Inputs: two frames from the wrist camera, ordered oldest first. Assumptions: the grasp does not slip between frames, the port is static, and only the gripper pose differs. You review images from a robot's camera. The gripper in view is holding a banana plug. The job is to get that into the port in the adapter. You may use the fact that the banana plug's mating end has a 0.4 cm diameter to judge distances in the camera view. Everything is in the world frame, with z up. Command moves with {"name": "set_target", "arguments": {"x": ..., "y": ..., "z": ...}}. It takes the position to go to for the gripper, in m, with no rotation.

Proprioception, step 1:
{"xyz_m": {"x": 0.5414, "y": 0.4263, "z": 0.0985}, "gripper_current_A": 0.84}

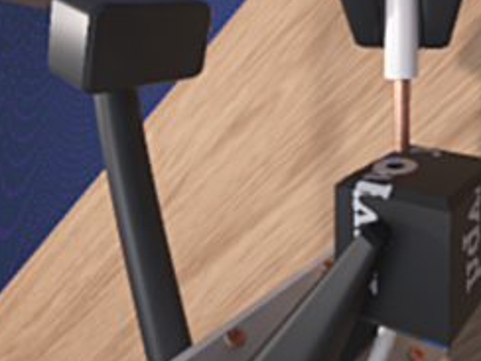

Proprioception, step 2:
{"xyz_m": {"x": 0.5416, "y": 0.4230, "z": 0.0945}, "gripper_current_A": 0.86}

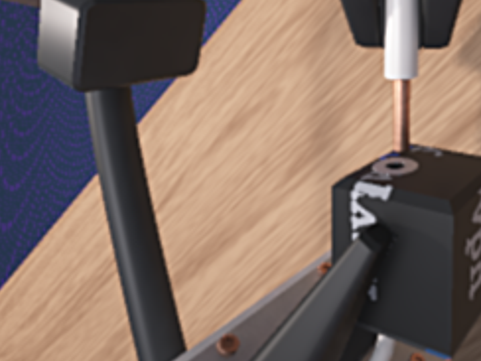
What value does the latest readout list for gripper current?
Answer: 0.86 A

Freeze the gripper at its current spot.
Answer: {"name": "set_target", "arguments": {"x": 0.5416, "y": 0.4230, "z": 0.0945}}
